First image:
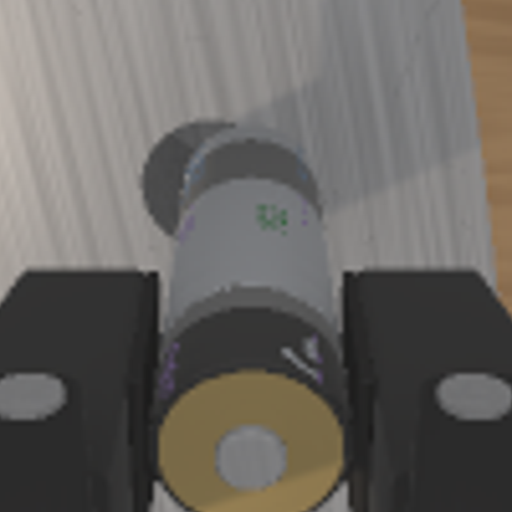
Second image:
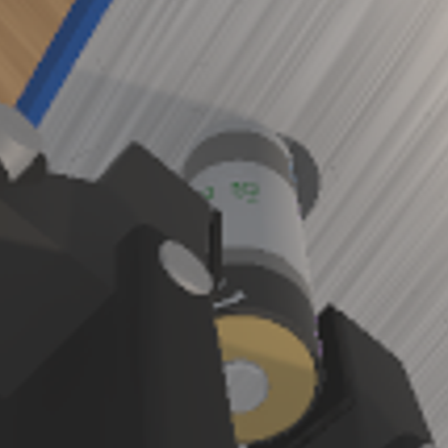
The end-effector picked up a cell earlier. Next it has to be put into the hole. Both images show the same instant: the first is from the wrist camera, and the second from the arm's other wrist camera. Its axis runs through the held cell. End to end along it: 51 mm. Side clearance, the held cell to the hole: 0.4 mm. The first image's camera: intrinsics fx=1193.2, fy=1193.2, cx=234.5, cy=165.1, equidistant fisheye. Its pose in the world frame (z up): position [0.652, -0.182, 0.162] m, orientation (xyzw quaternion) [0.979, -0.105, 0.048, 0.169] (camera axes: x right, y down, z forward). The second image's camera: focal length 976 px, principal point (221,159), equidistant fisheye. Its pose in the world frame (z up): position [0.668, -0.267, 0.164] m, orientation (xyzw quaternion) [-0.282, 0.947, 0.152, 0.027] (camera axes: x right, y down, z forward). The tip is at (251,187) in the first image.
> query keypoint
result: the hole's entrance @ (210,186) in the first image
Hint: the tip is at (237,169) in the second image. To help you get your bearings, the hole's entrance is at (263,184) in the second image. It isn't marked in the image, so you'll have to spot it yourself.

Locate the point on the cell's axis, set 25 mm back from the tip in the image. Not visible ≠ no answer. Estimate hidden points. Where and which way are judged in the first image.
(251,291)
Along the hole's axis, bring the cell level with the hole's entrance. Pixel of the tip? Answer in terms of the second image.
(237,166)
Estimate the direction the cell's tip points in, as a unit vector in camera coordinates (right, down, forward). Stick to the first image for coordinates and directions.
[0.01, -0.35, 0.94]
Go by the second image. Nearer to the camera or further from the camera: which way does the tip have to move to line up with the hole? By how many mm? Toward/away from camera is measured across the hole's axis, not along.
3 mm further
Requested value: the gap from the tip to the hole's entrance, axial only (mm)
1
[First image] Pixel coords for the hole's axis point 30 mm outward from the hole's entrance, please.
(199,314)
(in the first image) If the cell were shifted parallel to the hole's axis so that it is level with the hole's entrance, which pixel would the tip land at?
(251,182)
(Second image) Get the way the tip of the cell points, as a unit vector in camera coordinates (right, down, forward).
[0.01, -0.35, 0.94]
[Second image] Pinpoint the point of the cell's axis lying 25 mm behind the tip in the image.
(238,253)
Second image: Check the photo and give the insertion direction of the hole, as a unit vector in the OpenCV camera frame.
[0.01, -0.35, 0.94]
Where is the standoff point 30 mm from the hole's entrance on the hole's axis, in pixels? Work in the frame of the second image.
(271,291)
